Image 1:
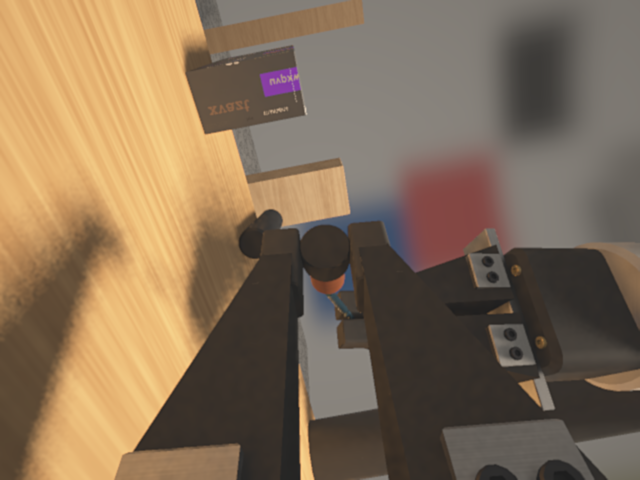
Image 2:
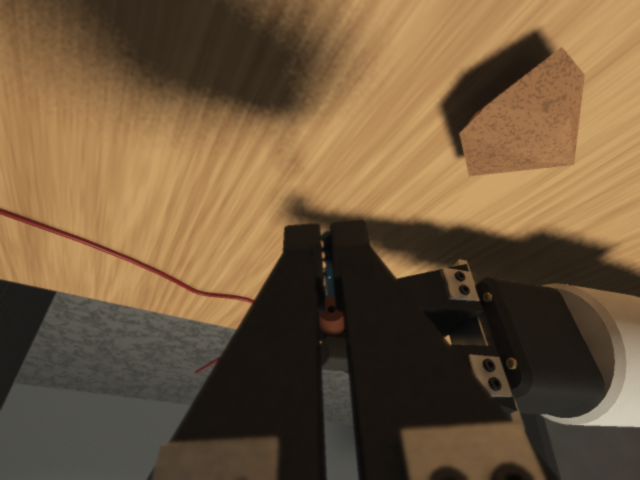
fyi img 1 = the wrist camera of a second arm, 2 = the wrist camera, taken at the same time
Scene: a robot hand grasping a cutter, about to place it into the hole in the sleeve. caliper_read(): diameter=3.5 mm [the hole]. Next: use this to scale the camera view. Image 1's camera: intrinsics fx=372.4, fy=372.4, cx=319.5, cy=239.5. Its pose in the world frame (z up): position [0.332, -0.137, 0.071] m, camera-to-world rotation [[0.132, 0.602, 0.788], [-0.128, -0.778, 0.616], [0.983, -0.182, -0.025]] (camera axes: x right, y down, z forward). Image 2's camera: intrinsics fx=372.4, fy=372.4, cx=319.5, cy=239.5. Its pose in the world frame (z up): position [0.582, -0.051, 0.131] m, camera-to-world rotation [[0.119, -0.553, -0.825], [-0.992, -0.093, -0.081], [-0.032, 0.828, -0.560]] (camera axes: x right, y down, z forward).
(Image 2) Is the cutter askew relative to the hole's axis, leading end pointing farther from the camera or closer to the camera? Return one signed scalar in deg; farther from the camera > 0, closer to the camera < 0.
13.4
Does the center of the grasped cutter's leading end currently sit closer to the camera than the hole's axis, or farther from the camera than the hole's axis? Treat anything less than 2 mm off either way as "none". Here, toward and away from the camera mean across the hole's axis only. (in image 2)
none
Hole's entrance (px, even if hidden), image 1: [327, 278]
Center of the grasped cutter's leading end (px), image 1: [328, 292]
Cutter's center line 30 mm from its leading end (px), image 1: [346, 313]
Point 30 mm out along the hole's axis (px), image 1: [329, 305]
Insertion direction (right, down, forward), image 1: [-0.05, -0.46, -0.89]
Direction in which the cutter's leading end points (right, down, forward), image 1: [-0.28, -0.43, -0.86]
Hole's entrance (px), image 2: [331, 309]
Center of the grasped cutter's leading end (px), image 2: [330, 293]
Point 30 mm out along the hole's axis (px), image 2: [328, 270]
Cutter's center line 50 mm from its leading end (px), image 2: [325, 241]
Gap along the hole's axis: 13.5 mm
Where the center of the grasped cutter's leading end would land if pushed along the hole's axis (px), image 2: [331, 309]
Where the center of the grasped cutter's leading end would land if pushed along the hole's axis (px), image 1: [327, 278]
